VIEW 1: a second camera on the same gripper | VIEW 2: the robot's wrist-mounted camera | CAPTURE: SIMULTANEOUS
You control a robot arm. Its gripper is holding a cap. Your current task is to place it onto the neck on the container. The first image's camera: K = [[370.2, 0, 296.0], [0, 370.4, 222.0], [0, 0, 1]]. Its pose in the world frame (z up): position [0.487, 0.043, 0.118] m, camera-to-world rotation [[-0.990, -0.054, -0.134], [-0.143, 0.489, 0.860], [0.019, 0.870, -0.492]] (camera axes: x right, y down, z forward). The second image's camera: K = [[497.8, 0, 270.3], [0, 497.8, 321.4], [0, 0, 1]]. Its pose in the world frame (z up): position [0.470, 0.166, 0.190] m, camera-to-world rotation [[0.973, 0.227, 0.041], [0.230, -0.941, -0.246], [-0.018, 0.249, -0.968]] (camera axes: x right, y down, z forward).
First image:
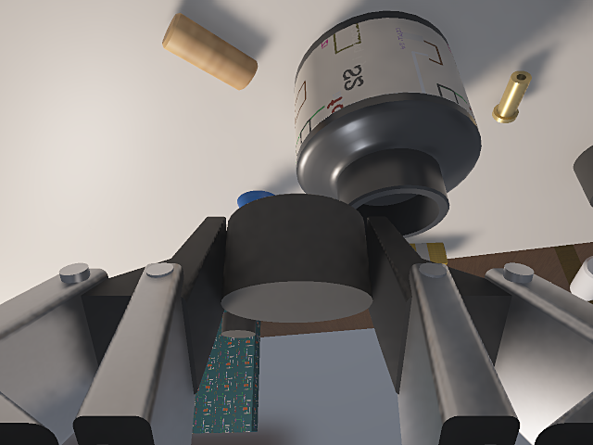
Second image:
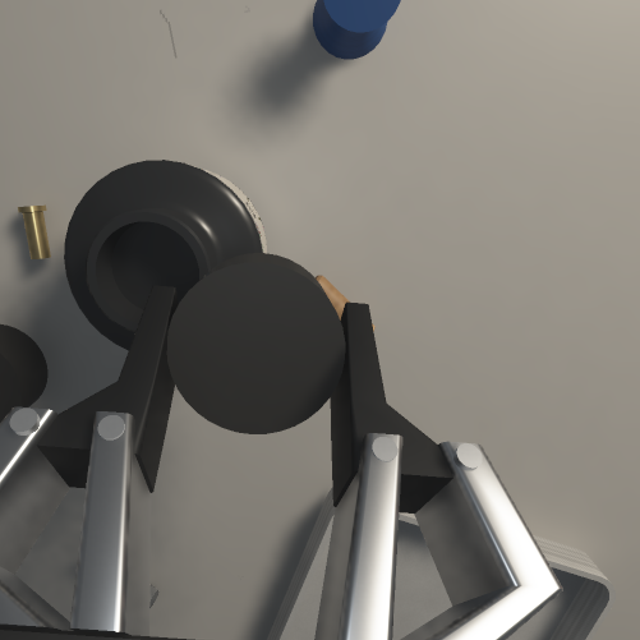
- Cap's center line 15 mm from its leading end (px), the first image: (296, 280)
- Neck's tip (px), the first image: (393, 217)
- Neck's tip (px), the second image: (147, 274)
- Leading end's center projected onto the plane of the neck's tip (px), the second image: (260, 319)
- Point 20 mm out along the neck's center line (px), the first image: (403, 277)
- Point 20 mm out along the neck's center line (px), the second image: (124, 288)
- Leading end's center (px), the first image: (295, 228)
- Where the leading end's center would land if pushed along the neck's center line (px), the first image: (295, 203)
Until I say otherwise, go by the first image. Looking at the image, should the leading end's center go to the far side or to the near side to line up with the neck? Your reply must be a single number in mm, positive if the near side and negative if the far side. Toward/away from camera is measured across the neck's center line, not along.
-14.5
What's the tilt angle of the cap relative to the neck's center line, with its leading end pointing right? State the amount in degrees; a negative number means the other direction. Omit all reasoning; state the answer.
1
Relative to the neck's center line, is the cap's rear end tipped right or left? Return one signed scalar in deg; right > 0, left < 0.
-1
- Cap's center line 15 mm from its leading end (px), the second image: (257, 343)
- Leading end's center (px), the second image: (259, 327)
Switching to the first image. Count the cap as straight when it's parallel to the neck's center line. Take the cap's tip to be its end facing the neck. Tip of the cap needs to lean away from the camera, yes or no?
Yes
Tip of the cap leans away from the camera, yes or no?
No
